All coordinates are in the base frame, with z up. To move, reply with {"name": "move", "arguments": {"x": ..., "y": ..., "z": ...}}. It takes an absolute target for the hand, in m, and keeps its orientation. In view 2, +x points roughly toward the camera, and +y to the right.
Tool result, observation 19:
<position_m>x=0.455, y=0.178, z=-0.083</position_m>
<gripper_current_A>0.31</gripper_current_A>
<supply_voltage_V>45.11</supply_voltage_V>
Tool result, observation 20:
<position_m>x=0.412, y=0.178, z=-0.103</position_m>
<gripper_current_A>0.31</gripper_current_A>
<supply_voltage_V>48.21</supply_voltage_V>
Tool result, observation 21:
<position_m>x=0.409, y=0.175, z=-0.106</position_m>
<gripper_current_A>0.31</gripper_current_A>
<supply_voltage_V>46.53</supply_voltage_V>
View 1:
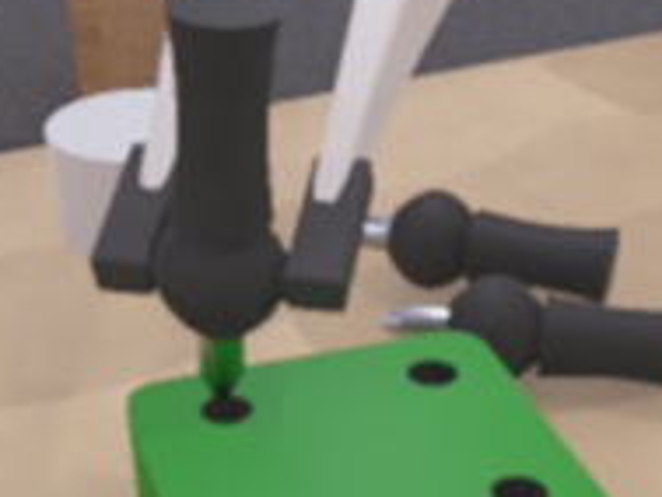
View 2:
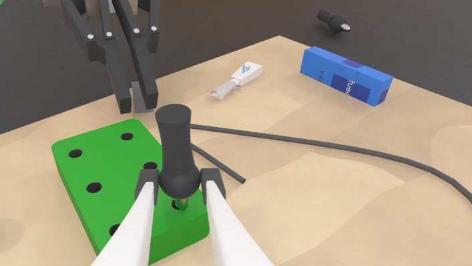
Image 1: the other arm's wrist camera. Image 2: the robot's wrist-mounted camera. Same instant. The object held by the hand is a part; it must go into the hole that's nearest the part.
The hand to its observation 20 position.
{"name": "move", "arguments": {"x": 0.412, "y": 0.178, "z": -0.103}}
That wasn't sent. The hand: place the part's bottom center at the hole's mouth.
{"name": "move", "arguments": {"x": 0.405, "y": 0.173, "z": -0.106}}
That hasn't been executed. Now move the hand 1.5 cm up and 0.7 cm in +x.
{"name": "move", "arguments": {"x": 0.416, "y": 0.175, "z": -0.091}}
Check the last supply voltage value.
46.53 V
